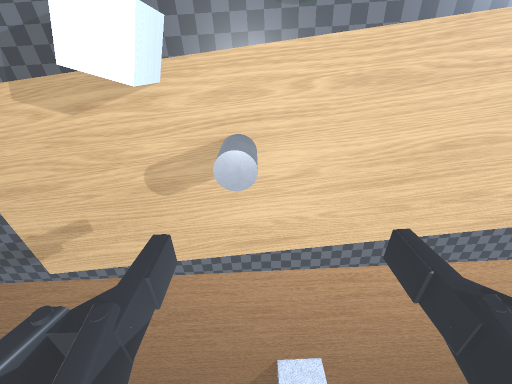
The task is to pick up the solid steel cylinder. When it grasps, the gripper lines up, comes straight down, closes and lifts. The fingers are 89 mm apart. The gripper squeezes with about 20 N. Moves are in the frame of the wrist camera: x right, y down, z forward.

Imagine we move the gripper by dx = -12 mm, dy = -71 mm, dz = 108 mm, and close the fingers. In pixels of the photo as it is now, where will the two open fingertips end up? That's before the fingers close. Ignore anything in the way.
(205, 139) and (304, 137)

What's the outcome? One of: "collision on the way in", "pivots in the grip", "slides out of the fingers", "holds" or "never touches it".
slides out of the fingers

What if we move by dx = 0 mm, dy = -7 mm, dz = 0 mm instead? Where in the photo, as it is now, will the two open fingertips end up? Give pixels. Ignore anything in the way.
(174, 232) and (387, 227)

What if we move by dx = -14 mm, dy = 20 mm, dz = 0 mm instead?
(141, 296) and (354, 291)
